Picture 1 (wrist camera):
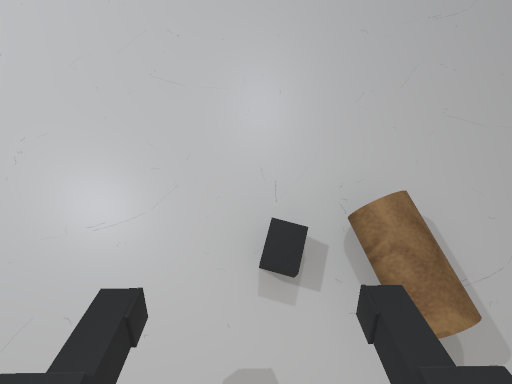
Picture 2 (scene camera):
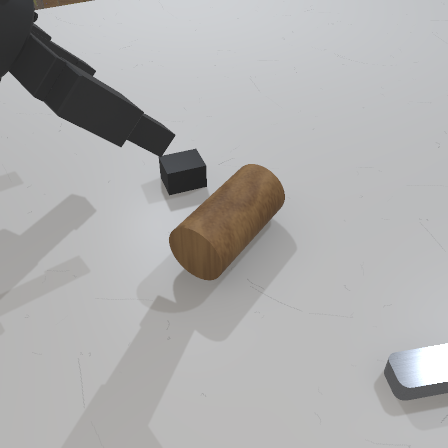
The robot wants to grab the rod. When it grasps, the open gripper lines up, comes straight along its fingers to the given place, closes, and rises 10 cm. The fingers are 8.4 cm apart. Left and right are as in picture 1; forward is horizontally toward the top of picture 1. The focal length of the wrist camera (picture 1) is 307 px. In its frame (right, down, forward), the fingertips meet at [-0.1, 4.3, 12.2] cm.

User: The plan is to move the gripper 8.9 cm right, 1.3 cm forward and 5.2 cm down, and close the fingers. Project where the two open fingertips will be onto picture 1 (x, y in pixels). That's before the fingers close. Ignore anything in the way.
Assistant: [334, 280] and [480, 278]

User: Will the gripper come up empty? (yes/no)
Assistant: no

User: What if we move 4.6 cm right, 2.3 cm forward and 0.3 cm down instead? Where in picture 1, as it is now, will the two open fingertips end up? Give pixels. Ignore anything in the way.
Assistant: [261, 245] and [453, 243]
